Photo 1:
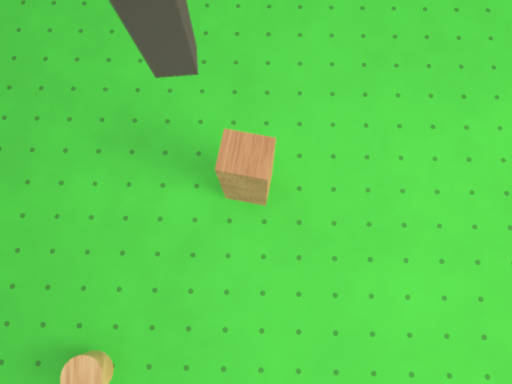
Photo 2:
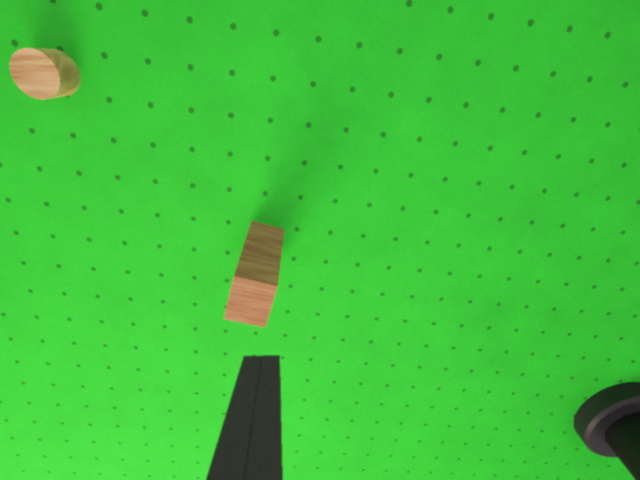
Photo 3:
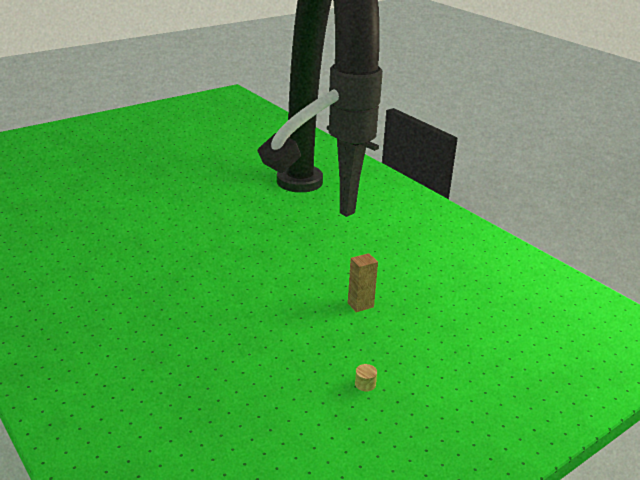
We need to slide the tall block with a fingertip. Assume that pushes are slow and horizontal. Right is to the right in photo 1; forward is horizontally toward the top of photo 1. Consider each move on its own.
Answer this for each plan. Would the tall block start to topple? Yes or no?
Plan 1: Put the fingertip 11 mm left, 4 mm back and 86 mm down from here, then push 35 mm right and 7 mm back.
Yes
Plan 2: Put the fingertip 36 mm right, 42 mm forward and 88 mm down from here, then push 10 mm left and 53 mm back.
Yes
